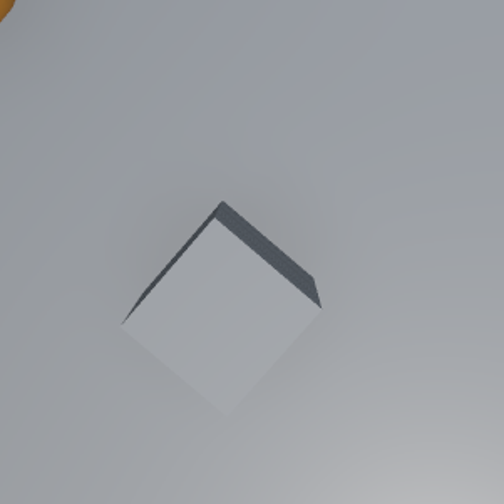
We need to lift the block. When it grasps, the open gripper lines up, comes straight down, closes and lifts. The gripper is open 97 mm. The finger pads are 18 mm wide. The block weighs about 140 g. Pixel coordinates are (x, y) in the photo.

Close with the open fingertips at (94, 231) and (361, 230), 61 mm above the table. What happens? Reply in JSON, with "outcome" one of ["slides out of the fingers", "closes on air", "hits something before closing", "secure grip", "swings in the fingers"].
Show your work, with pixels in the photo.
Way in: clear.
Between the pads: nothing. They close 5 mm short of it.
Answer: {"outcome": "closes on air"}
